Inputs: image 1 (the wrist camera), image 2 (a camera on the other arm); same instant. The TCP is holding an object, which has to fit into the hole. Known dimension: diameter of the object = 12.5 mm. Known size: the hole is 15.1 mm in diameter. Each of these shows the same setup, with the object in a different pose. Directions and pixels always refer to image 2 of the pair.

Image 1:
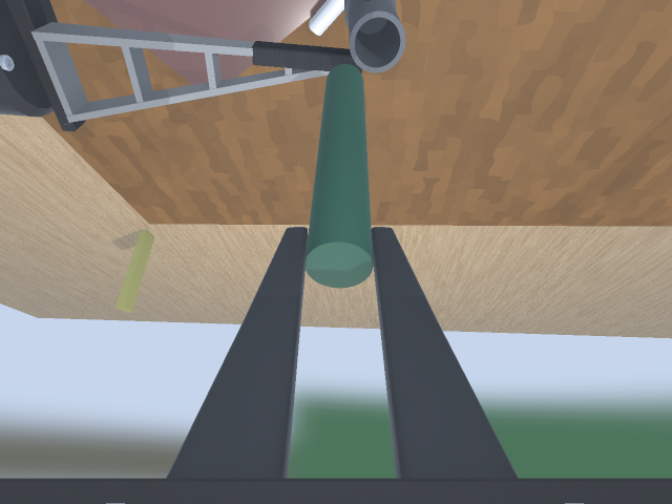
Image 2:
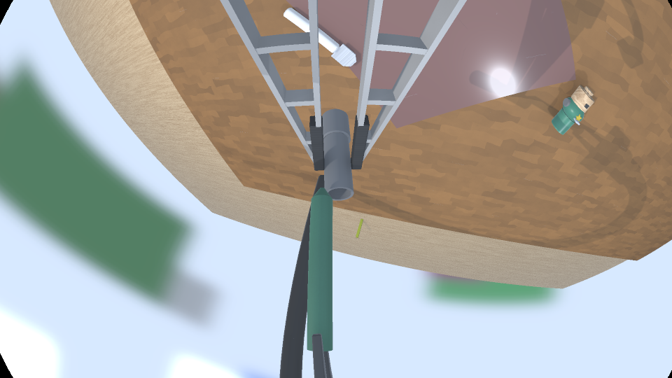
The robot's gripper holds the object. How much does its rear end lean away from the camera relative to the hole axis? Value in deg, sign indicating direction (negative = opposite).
-1
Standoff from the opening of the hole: 1.2 mm

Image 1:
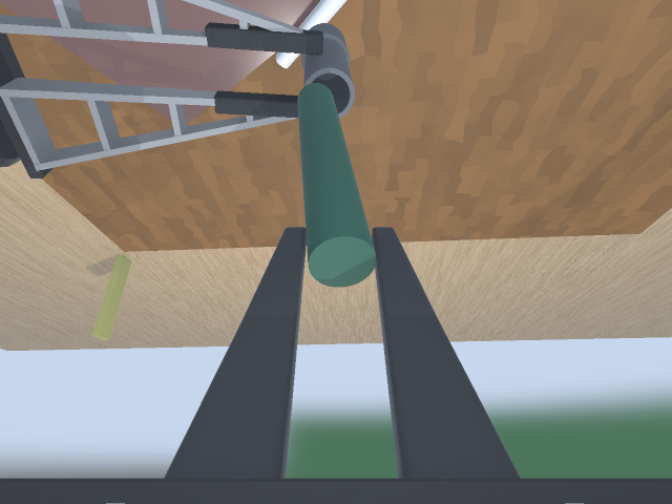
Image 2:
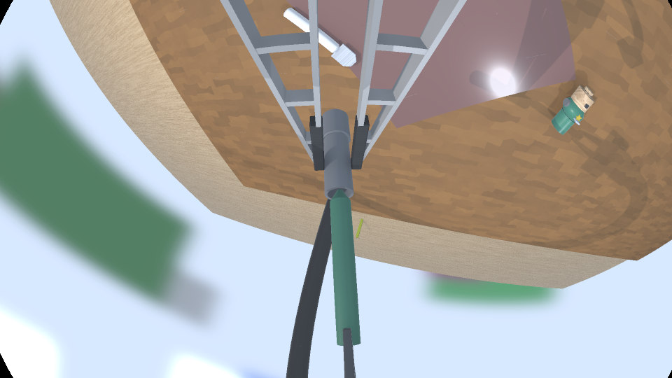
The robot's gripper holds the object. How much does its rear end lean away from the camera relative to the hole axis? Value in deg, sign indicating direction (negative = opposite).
3
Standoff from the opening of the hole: 0.2 mm

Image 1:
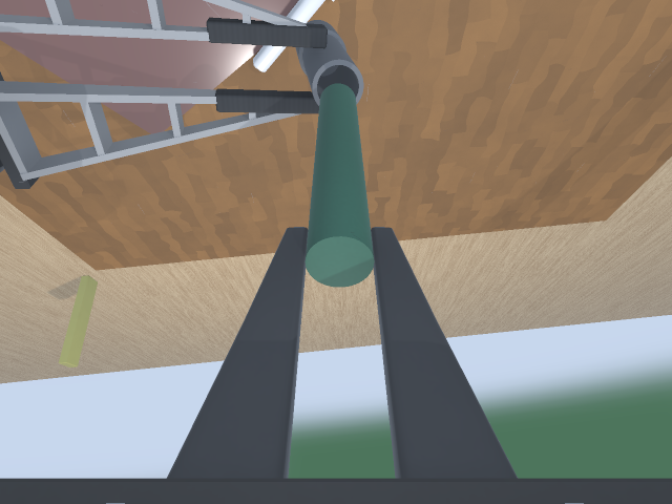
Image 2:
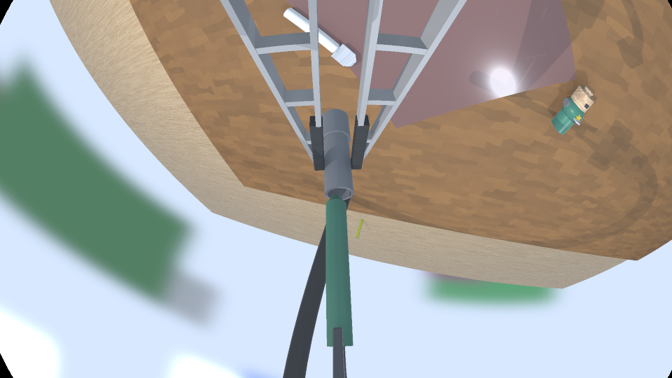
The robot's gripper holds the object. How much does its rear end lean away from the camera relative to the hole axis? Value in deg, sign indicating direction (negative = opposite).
-8
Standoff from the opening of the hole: 0.4 mm

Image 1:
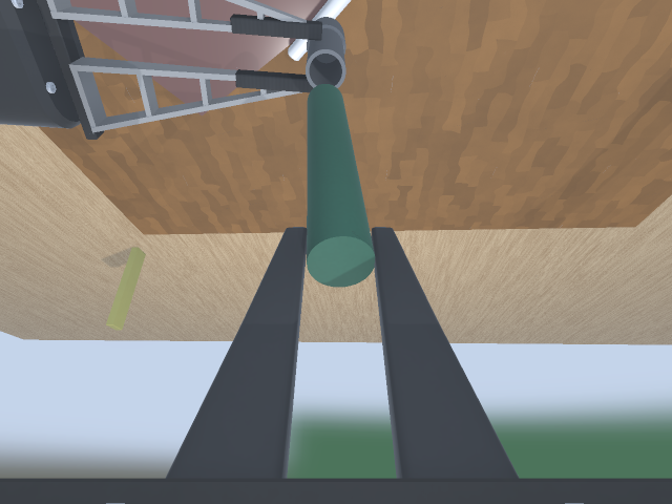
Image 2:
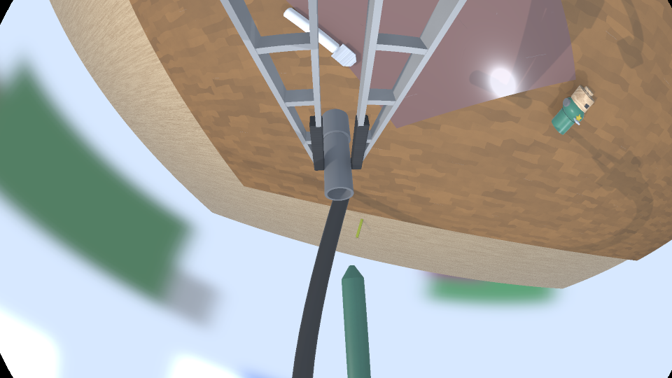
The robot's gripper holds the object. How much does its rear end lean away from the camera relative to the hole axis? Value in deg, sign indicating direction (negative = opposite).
2
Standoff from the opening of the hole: 45.7 mm

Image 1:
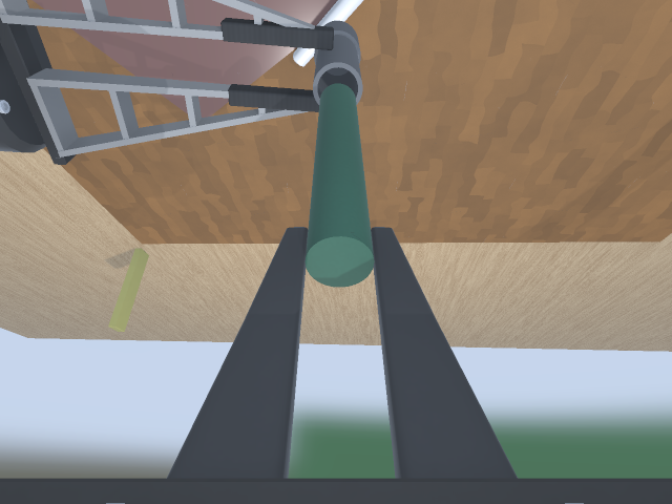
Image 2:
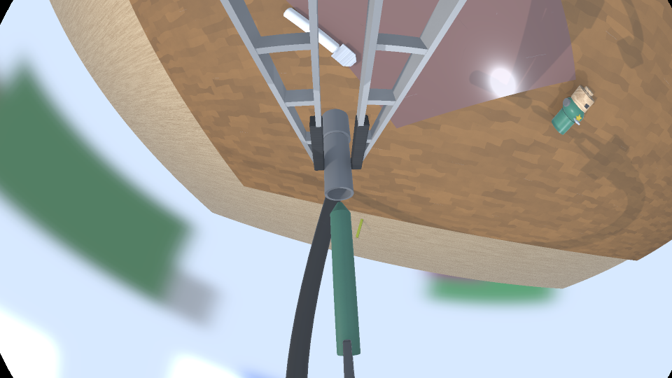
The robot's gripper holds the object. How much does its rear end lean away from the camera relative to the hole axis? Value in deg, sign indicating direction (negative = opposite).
0
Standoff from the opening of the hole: 6.1 mm

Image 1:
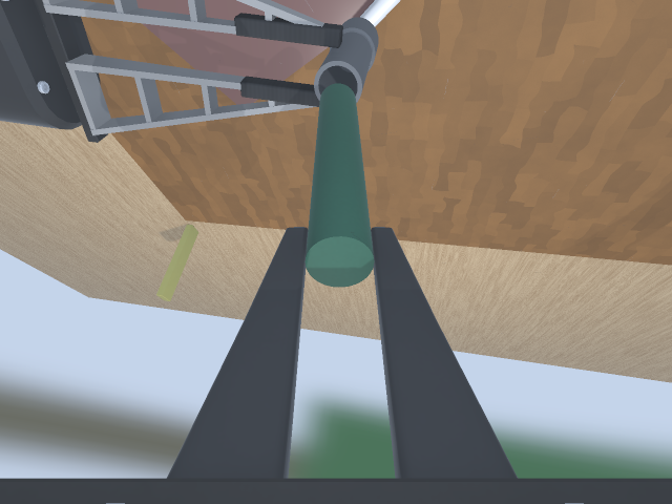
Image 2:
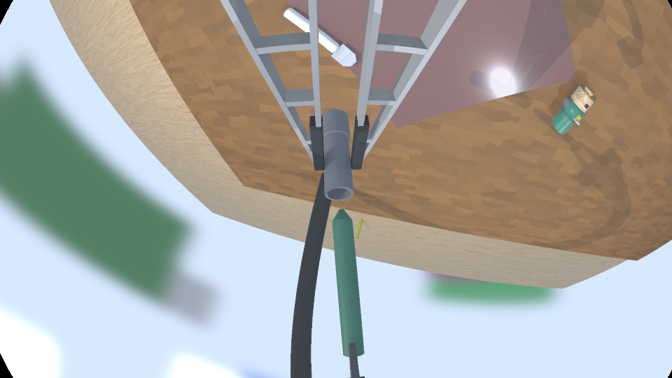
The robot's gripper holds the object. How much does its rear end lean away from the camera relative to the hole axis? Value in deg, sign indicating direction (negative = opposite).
9
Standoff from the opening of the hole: 10.1 mm
